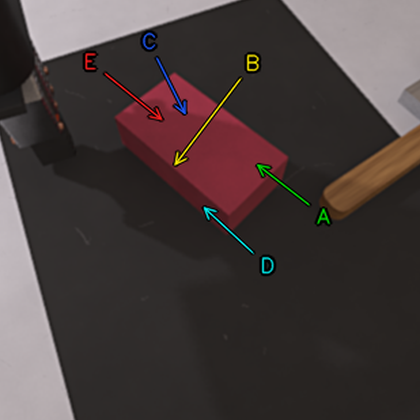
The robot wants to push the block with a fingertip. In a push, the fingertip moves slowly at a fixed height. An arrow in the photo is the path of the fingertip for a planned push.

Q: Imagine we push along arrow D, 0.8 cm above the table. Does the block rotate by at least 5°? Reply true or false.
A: true
